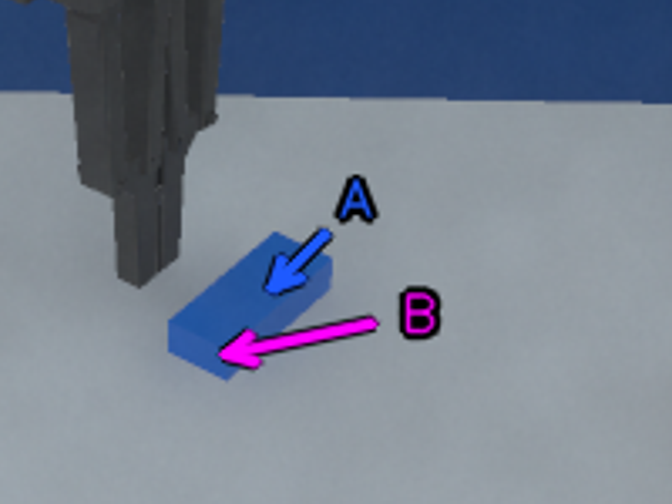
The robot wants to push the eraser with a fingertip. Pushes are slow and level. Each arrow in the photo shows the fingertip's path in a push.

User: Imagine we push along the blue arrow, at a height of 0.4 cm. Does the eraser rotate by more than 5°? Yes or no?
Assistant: No
